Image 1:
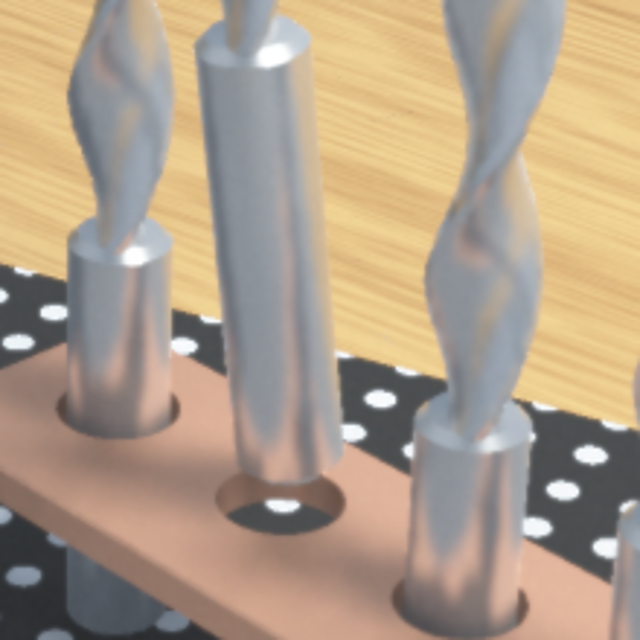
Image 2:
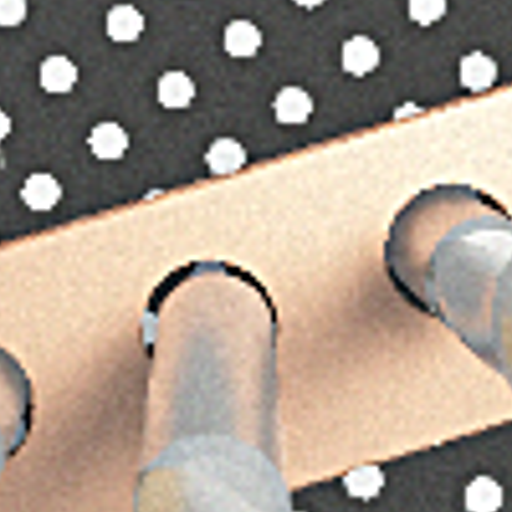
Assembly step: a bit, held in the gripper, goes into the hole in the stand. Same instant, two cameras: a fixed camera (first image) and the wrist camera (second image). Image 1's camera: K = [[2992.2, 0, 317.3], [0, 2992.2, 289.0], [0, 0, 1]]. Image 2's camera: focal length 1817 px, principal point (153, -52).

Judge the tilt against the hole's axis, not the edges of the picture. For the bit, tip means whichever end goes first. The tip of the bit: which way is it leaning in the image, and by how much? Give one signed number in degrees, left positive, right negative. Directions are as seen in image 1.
-6°
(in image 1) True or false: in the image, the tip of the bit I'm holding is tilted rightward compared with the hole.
True
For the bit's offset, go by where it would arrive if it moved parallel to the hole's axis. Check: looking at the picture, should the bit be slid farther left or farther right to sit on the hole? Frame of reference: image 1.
Farther left
